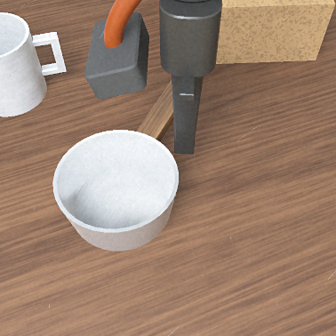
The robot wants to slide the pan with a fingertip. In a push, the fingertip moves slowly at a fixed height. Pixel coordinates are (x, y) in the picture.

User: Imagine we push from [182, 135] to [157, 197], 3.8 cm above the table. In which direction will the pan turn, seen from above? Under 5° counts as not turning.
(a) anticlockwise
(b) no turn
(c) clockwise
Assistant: c
